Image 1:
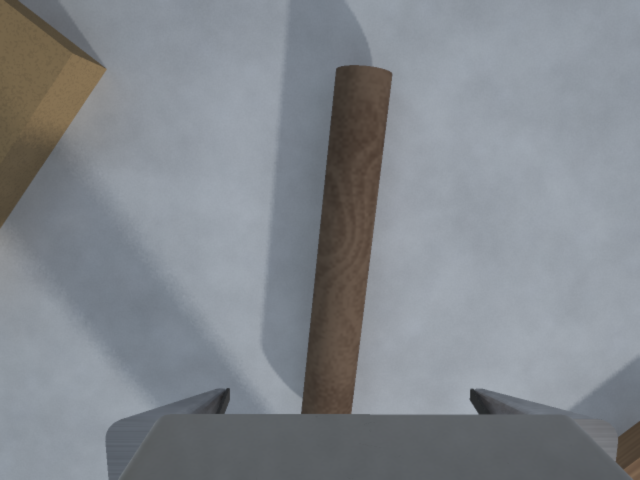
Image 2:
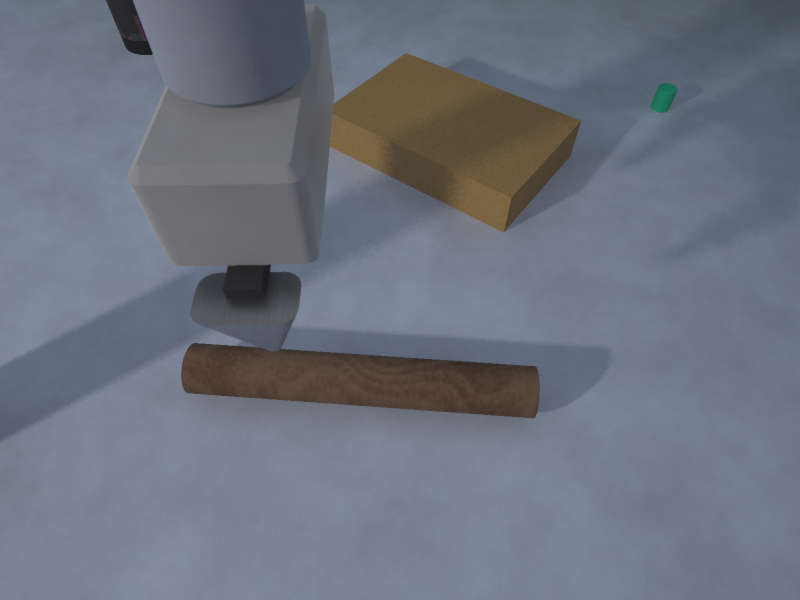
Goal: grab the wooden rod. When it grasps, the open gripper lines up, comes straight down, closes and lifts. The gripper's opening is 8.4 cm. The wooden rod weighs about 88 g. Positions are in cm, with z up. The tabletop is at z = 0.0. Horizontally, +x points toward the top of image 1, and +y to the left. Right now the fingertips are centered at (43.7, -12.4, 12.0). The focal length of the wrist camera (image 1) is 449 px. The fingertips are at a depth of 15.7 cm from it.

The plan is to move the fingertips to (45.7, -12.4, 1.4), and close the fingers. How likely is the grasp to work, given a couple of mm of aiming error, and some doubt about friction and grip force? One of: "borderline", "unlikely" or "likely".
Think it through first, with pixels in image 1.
Open fingertips: (266, 268) and (412, 269)
Their height above the table: 1.4 cm
Way in: clear.
The fingers overlap it by 1.6 cm from their tips.
Width at the pads: 3.0 cm
Once gripped, the pads press on it about 5° from head-on.
Weight: about 88 g
Center of mass: (343, 258), 0.6 cm horizontally from the middle of where it's gripped
The pads can hold that.
Answer: likely

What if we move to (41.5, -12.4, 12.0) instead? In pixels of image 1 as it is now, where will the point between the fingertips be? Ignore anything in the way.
(349, 450)

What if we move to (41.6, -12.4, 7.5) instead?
(343, 387)
